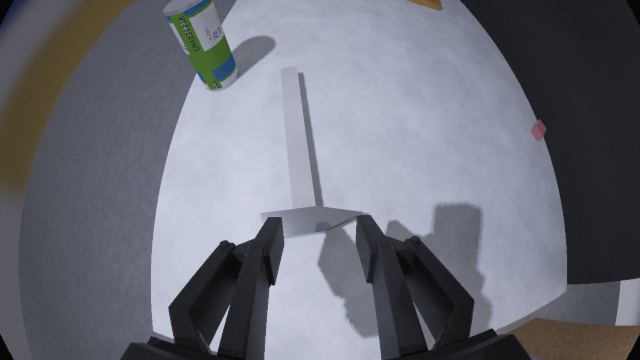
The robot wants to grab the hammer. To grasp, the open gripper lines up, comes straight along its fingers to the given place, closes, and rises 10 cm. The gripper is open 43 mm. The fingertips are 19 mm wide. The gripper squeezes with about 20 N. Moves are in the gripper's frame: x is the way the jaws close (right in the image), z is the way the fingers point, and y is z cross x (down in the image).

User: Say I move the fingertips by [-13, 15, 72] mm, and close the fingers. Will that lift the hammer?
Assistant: No

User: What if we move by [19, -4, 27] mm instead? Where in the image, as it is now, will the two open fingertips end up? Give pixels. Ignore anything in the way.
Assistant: [314, 206] and [375, 204]

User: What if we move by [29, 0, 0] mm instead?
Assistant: [332, 230] and [401, 226]

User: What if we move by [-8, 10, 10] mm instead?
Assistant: [274, 237] and [340, 236]

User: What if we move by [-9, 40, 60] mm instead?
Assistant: [286, 236] and [333, 236]

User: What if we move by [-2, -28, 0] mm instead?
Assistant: [276, 186] and [354, 185]

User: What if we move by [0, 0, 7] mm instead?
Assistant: [284, 225] and [354, 224]

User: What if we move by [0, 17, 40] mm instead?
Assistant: [292, 224] and [346, 223]

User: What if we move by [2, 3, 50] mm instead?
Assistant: [294, 203] and [347, 202]
